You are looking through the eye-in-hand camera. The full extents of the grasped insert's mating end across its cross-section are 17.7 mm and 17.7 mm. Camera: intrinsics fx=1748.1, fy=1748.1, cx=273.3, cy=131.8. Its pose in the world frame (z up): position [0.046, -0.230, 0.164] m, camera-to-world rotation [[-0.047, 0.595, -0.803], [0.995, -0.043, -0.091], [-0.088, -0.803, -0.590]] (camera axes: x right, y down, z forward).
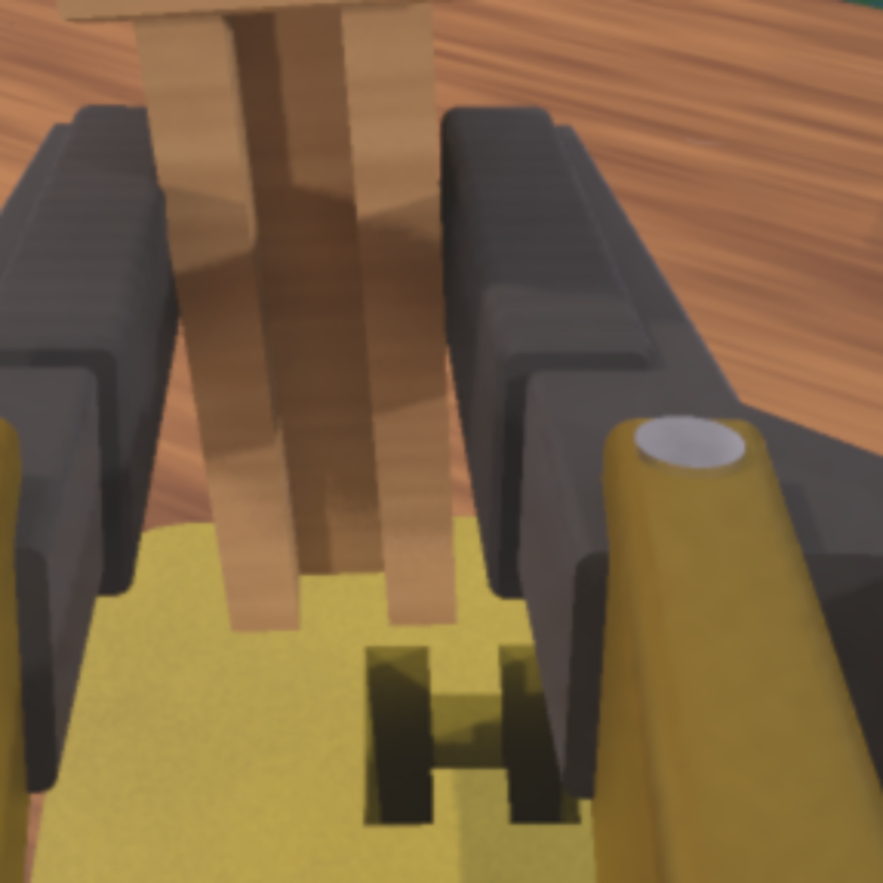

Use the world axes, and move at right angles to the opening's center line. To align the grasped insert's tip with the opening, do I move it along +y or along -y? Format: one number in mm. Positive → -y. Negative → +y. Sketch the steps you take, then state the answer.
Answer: Move right ≈ 9.5 mm, along [-0.04, 1.00, 0.00]
Move farther from the camera ≈ -2.3 mm, along [-1.00, -0.04, 0.00]
y: 9.5 × 1.0 + -2.3 × -0.04 = 9.6 mm
=> -9.6

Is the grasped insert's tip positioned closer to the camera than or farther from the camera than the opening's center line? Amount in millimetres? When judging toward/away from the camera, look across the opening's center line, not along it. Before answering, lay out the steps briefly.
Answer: Lower end at (343, 548), opening at (467, 730)
Gap along the axis ≈ 22.5 mm
Pushed straight in, it lands at (360, 713)
Its miss has a component of 22.2 px farther from the camera
Scale that way ≈ 9.68 px/mm
Offset = 22.2 / 9.68 = 2.3 mm
=> farther, 2.3 mm

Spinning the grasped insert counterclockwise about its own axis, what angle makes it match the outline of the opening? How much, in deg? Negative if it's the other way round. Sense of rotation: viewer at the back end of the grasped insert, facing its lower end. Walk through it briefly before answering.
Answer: Across its lower end, its midline runs from (249, 552) to (438, 544)
Matched to the opening, that would run from (250, 550) to (438, 546)
So it's rolled about 1° counterclockwise
=> -1

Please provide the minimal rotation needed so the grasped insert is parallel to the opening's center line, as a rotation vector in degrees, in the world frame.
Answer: [0, 0, 0]

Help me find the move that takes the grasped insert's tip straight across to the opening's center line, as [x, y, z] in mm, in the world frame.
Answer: [1.9, 9.6, 0.0]
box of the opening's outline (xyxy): [363, 643, 579, 825]
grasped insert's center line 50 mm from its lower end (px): (294, 44)
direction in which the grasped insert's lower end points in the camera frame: [0.09, 0.80, 0.59]
